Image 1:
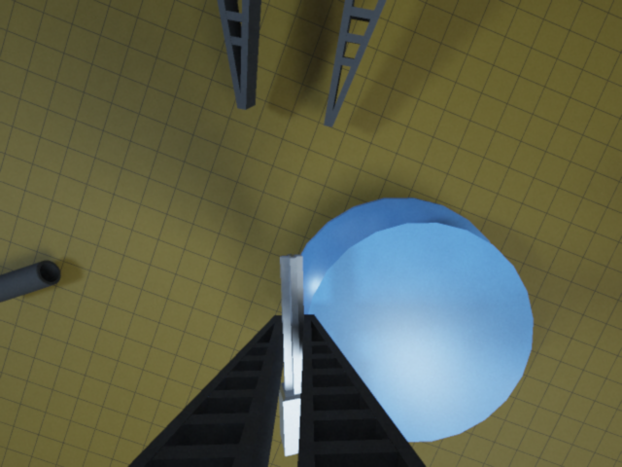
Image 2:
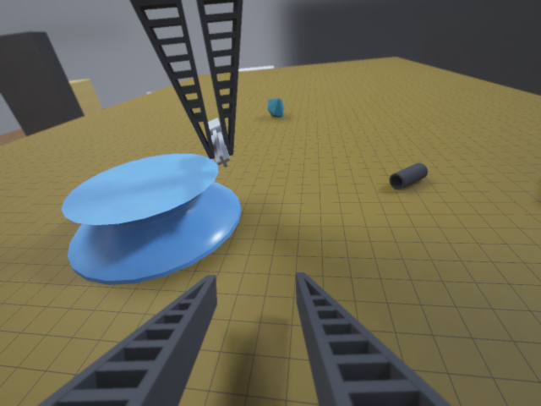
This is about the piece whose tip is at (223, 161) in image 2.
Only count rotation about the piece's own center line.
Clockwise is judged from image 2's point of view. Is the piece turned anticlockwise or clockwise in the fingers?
anticlockwise

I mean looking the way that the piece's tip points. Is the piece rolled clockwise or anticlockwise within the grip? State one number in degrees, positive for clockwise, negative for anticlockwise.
14.5

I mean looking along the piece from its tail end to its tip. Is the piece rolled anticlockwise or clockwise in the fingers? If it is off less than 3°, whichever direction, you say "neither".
clockwise
